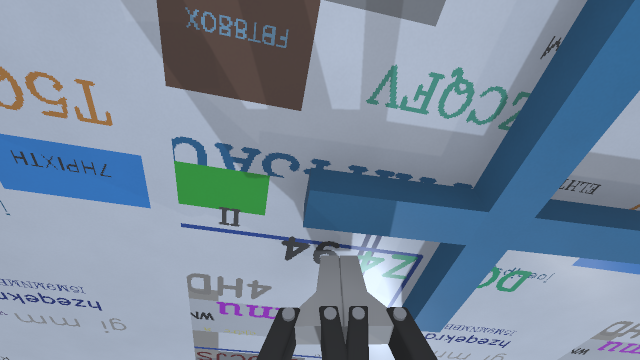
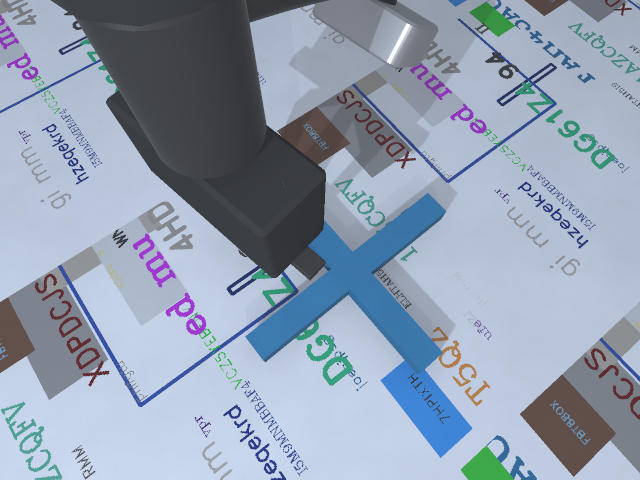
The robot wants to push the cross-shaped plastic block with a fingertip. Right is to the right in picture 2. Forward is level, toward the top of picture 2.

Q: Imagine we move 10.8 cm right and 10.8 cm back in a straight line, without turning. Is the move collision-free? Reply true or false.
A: false
